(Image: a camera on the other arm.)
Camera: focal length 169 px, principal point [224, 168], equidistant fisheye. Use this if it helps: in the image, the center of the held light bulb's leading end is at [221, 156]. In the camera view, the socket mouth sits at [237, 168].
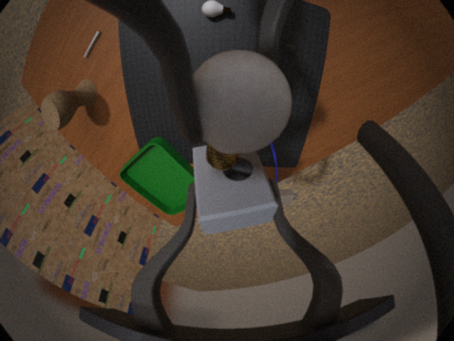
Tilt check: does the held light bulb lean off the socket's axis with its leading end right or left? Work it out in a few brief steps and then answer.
Leading end at [221, 156]
30 mm back along its center line: [241, 92]
If it were straight, that would be at [212, 77]
The difference has a component of 28.1 px right
At about 4.04 px/mm, that's 28.1 / 4.04 = 7.0 mm
Its rear end leans asin(7.0 / 30) = 13° that way, so its leading end points left
=> Left
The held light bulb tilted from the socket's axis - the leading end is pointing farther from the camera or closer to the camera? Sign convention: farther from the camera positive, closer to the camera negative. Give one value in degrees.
14
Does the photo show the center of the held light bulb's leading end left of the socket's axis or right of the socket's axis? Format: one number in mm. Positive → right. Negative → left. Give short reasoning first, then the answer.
Leading end at [221, 156], socket at [237, 168]
Gap along the axis ≈ 7.6 mm
Pushed straight in, it lands at [222, 169]
Its miss has a component of 15.2 px left
Scale that way ≈ 2.47 px/mm
Offset = 15.2 / 2.47 = 6.2 mm
=> -6.2
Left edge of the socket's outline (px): [222, 169]
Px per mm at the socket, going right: 2.5
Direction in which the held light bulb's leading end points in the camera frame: [-0.18, 0.45, 0.88]
